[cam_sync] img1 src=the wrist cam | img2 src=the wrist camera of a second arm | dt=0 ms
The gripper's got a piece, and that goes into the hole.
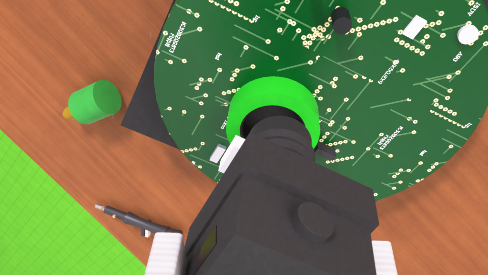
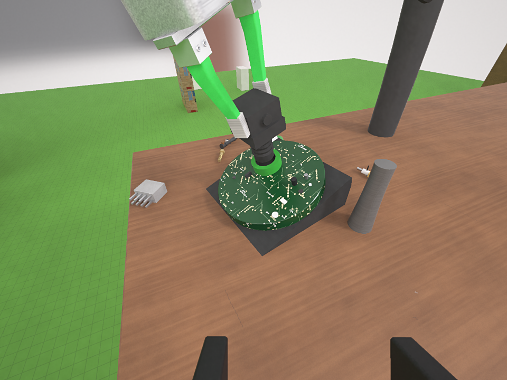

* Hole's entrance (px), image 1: (272, 132)
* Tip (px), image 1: (279, 140)
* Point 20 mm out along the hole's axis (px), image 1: (271, 163)
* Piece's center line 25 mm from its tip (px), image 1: (277, 180)
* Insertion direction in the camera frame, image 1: [0.07, -0.64, 0.77]
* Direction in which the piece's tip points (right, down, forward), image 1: [0.10, -0.58, 0.80]
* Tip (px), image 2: (264, 156)
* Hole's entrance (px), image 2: (265, 158)
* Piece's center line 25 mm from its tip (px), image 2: (260, 141)
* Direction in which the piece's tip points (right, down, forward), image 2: [0.23, 0.63, 0.74]
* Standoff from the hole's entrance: 8.0 mm
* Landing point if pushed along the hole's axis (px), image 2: (265, 160)
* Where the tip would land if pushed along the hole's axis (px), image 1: (280, 128)

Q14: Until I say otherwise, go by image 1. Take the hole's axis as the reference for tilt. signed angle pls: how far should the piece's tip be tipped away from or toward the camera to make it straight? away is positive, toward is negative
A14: -3.7°

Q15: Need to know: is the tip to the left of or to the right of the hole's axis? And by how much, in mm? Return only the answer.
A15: 3.1 mm right

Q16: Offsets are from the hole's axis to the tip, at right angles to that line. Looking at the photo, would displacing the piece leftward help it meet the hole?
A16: Yes

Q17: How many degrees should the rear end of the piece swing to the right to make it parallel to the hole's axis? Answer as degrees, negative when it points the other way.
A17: 1.5

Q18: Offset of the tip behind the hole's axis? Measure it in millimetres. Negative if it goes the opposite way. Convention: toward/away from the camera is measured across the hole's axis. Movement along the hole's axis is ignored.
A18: -2.0
